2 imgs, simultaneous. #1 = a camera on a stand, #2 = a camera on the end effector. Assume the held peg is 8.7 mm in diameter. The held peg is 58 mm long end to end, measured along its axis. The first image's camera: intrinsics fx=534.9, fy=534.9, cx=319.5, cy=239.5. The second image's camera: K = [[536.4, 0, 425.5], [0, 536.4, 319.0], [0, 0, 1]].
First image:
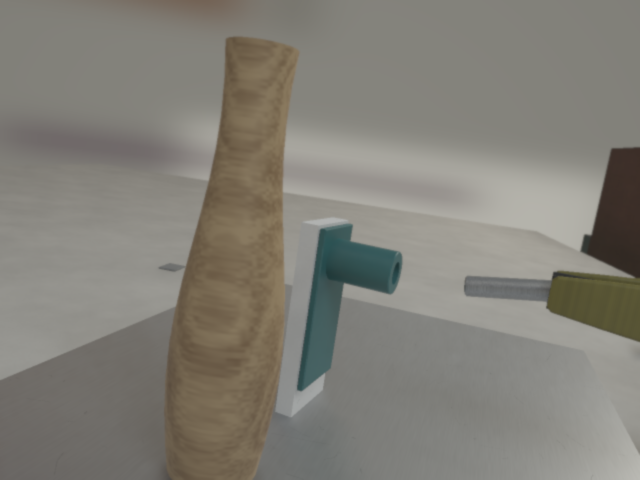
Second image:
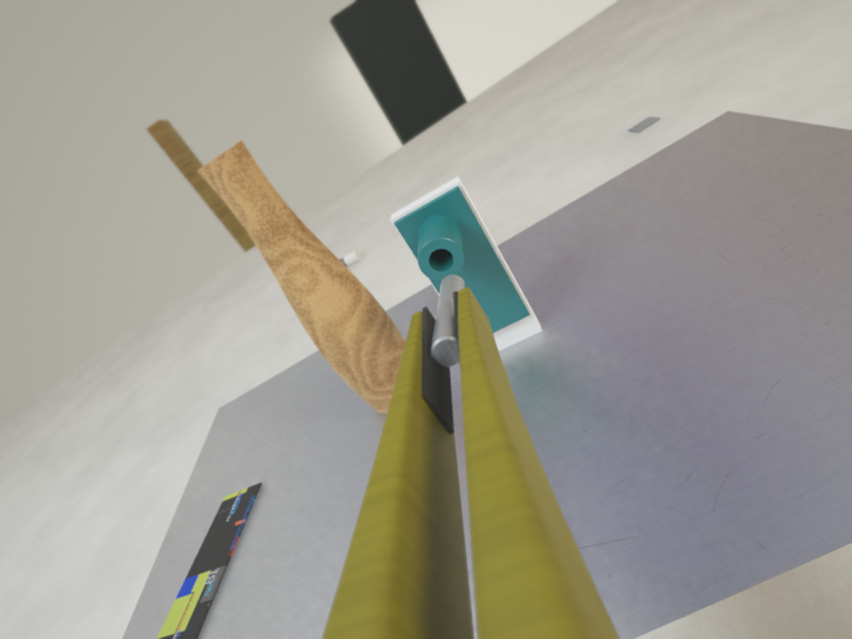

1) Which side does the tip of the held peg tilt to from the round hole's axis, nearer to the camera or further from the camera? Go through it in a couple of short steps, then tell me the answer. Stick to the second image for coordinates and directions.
If it were straight, the held peg would be seen about 26° from end-on
It's seen about 17° from end-on
Its back end leans 26 - 17 = 9° nearer to the camera, so its tip points further from the camera
Answer: Further
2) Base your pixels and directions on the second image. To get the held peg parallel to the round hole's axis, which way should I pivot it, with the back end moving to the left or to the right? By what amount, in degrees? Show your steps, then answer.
Tip at (452, 286)
50 mm back along its center line: (448, 341)
If it were straight, that would be at (460, 366)
The difference has a component of 10.0 px to the left
At about 3.7 px/mm, that's 10.0 / 3.7 = 2.7 mm
Its back end leans asin(2.7 / 50) = 3° that way, so its tip points to the right
Answer: Right, 3 degrees
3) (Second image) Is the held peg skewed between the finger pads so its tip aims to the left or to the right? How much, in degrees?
Left, 1 degree
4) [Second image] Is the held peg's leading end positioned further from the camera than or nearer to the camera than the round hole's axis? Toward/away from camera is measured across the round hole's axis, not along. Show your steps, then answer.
The second image: tip at (452, 286), round hole at (441, 260)
The first image: tip at (465, 285), round hole at (395, 273)
Let g be the gap along the axis, d the offset away from the second image's camera, and s the offset to the right in the second image
s ≈ 3.6 mm
In the second image it looks 9.3 mm out along the axis: 0.4 g + 0.92 d - 0.02 s = 9.3
In the first image it looks 29.0 mm out along the axis: 0.97 g - 0.05 d + 0.23 s = 29.0
Solving: g = 28.9 mm, d = -2.4 mm
Answer: Nearer
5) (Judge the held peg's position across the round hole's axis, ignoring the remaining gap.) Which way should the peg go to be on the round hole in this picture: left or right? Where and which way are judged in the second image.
left
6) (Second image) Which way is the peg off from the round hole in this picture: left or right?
right
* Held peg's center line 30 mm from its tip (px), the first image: (543, 290)
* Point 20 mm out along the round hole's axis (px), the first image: (441, 283)
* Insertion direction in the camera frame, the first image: [-0.90, -0.20, 0.38]
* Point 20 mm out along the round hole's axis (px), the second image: (442, 281)
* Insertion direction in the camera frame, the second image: [0.00, -0.49, 0.87]
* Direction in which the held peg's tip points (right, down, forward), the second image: [0.07, -0.35, 0.93]
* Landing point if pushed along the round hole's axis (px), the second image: (449, 254)
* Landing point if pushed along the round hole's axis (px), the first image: (398, 270)
